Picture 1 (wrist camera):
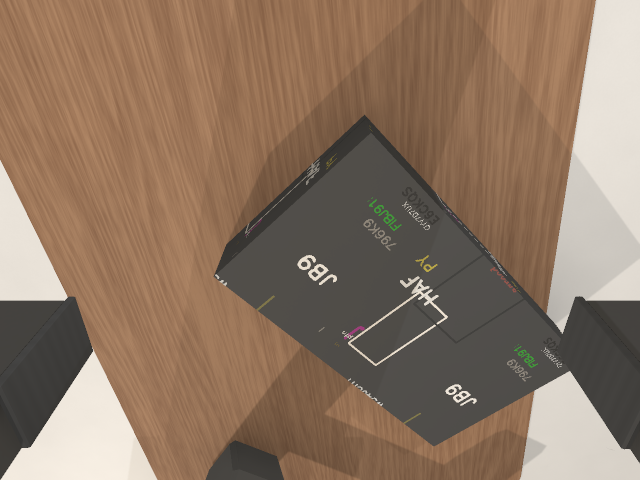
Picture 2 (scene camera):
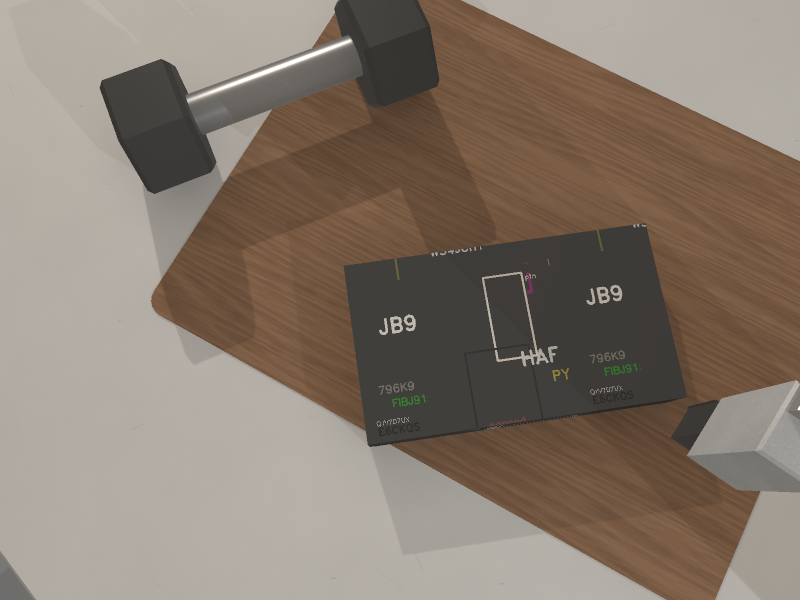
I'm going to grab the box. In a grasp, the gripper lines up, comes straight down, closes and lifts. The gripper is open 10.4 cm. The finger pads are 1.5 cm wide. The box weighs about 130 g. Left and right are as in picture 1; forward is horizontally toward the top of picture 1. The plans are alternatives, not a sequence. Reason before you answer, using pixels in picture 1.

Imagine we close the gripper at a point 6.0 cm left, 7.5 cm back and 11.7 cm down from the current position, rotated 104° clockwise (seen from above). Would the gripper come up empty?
Open fingertips: (198, 361) and (222, 204)
Their height above the table: 1.1 cm
Way in: clear.
The fingers overlap it by 1.9 cm from their tips.
They only catch its edge, so the first finger pushes it aside.
Answer: Yes.

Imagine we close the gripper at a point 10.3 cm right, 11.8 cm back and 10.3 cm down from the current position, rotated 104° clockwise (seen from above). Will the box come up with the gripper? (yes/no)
Open fingertips: (472, 432) and (556, 296)
Their height above the table: 2.5 cm
Way in: clear.
The fingers overlap it by 0.6 cm from their tips.
They meet a corner or a slope.
That's too steep for friction to hold.
Answer: no
